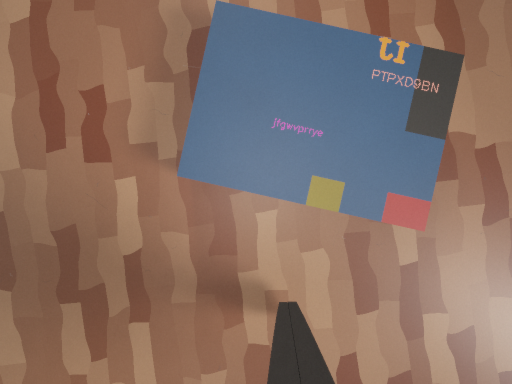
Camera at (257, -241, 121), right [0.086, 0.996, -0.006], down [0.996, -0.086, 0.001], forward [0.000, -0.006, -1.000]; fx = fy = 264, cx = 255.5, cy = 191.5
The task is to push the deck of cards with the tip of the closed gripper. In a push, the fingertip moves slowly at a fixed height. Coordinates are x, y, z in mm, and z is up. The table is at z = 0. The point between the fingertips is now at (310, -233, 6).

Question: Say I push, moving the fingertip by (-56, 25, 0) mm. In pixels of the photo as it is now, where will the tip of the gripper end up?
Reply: (332, 178)

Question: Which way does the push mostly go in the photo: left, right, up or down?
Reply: up

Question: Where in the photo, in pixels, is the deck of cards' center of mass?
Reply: (314, 122)

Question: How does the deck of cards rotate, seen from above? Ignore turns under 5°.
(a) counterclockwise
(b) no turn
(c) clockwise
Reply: a
